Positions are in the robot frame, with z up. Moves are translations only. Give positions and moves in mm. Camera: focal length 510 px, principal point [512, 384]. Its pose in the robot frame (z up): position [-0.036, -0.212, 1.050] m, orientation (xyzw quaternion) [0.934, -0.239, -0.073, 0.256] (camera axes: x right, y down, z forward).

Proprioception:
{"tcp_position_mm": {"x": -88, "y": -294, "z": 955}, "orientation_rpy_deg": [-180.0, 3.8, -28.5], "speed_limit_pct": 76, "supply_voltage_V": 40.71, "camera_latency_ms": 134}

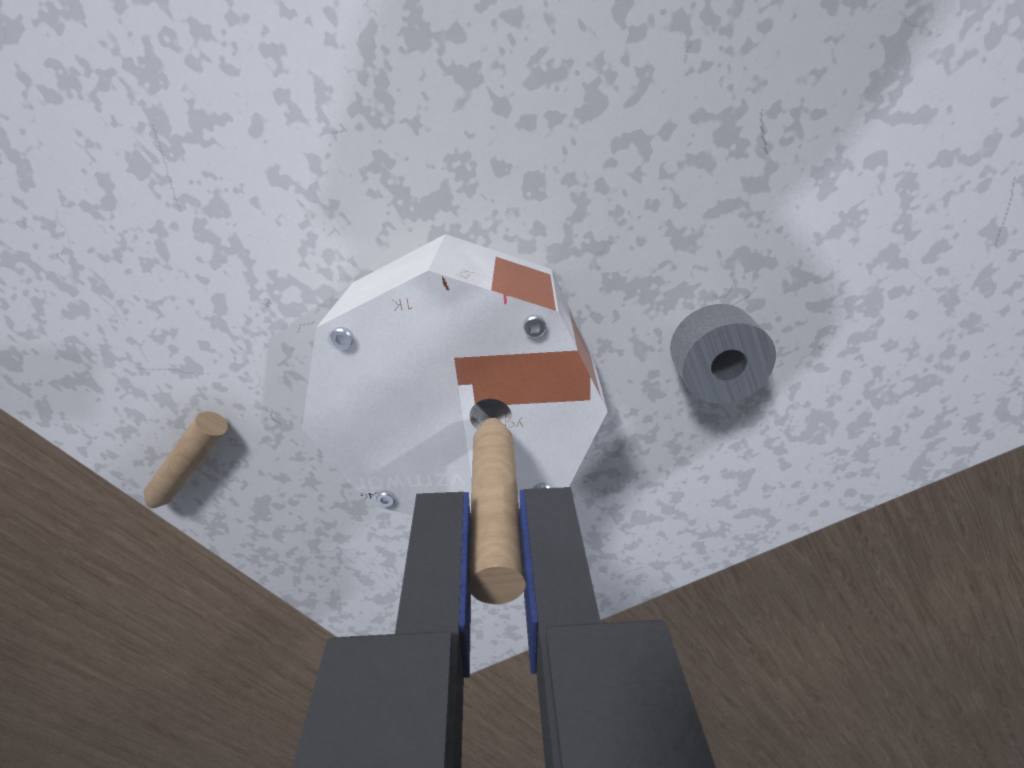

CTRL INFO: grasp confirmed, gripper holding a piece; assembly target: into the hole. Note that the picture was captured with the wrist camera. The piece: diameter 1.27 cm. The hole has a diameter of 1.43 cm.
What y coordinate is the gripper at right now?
-294

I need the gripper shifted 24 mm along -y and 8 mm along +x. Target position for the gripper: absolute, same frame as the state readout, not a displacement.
{"x": -80, "y": -318, "z": 955}

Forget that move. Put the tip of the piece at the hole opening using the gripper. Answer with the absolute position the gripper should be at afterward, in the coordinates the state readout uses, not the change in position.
{"x": -89, "y": -293, "z": 950}
